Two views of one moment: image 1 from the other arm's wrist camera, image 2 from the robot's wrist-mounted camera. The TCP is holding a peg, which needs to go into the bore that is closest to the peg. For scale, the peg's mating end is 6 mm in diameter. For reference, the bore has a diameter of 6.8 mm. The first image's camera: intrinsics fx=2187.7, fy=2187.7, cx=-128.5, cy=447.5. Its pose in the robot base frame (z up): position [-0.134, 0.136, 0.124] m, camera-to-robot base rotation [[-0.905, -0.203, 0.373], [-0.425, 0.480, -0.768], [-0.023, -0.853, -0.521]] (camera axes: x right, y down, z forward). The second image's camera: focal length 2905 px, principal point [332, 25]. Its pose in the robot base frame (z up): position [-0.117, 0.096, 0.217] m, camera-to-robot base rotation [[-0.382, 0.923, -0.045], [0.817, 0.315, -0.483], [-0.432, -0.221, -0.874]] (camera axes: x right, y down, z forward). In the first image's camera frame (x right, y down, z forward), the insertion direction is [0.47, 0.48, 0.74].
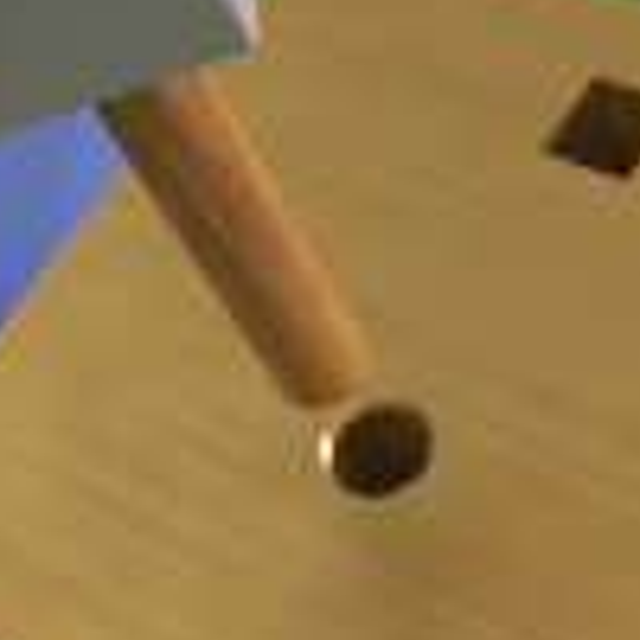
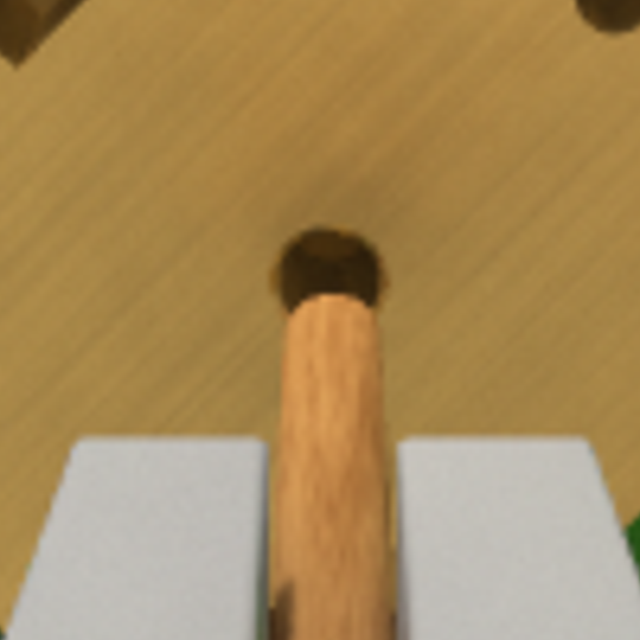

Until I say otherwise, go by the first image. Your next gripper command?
It's lined up and straight, so push it straight in.
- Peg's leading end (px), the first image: [322, 367]
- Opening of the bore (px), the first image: [376, 447]
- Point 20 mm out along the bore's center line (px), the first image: [277, 285]
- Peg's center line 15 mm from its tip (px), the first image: [240, 236]
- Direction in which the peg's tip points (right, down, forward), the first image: [0.47, 0.48, 0.74]
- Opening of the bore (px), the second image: [328, 283]
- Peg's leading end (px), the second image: [332, 340]
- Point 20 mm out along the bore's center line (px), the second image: [326, 386]
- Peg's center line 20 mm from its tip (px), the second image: [332, 457]
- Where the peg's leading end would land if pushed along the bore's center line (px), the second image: [333, 286]
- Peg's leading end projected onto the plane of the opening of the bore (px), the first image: [374, 452]
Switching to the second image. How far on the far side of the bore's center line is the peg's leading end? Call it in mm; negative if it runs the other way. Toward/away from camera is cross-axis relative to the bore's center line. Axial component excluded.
0.2
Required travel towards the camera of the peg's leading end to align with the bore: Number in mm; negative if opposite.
0.2
